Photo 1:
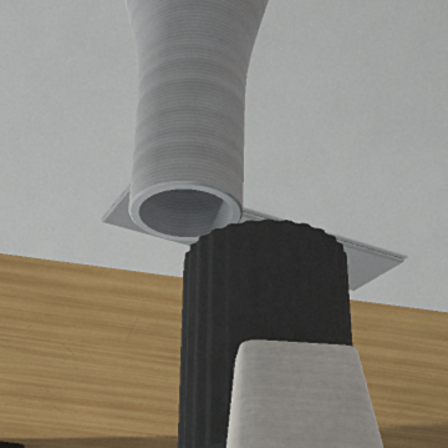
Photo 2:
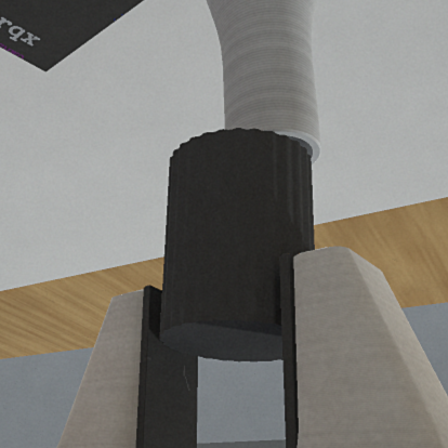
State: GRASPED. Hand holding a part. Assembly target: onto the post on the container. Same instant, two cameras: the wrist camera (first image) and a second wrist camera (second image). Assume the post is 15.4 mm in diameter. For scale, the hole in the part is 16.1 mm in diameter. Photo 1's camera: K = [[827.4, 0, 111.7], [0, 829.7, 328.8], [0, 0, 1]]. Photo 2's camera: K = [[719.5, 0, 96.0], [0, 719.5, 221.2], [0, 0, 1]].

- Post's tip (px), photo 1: (185,214)
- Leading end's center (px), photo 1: (263,262)
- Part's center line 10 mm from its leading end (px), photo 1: (264,332)
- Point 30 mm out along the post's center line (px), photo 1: (174,430)
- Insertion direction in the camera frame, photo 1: [0.08, -0.92, 0.38]
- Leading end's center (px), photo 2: (239,164)
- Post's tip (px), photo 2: (273,155)
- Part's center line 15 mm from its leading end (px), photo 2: (238,257)
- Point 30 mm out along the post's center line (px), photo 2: (284,332)
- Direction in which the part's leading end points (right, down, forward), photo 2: [0.09, -0.91, 0.41]
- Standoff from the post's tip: 7 mm
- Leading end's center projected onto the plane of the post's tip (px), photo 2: (237,128)
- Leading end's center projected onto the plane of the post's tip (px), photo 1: (264,219)
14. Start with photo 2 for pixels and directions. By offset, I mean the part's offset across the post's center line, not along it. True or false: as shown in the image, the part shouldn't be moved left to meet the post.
True
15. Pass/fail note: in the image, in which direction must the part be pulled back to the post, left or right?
Right
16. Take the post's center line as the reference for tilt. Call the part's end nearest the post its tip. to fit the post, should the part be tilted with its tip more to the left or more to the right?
left
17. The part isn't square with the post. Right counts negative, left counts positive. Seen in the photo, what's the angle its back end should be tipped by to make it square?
-3°
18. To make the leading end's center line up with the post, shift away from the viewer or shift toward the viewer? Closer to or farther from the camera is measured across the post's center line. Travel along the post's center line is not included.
Away
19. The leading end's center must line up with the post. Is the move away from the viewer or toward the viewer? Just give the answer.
Away
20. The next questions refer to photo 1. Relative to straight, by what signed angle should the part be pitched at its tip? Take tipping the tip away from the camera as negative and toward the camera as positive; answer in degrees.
+3°
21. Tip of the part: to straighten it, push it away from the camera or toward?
Toward
